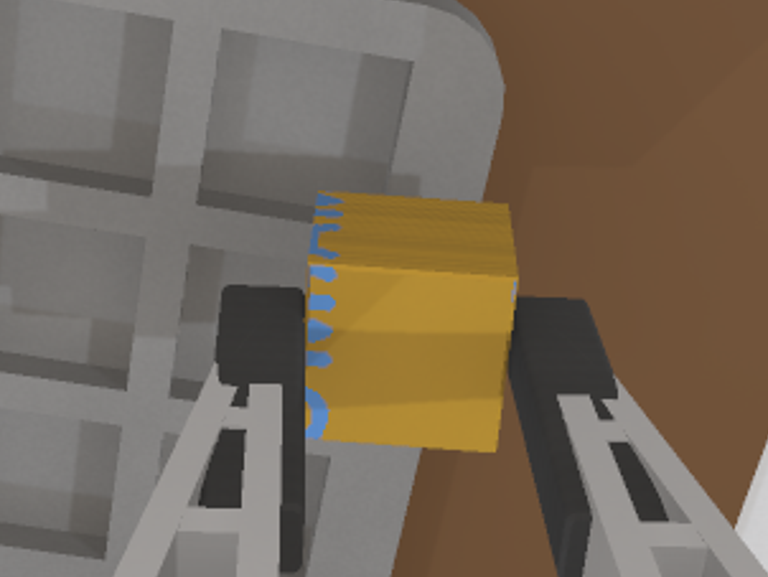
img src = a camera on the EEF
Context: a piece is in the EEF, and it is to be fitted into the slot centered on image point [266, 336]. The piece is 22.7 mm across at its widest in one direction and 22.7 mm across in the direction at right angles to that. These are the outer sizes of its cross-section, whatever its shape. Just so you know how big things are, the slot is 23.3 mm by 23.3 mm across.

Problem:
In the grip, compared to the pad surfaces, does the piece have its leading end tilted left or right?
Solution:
right
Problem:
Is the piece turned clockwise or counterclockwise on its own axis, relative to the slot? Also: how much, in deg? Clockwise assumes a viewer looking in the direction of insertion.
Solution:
6.8° counterclockwise
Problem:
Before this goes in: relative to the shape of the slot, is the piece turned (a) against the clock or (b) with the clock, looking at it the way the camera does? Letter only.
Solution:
a
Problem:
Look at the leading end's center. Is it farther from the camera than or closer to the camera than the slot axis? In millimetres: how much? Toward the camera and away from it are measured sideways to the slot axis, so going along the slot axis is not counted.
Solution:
12.8 mm closer
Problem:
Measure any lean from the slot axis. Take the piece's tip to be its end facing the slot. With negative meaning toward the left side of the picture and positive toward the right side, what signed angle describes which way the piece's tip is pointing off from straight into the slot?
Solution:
+2.4°
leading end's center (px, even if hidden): (405, 279)
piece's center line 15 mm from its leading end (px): (404, 340)
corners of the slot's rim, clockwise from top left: (190, 244), (369, 273), (338, 423), (168, 397)
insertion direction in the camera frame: [0.00, -0.45, 0.89]
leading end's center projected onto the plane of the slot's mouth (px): (403, 251)
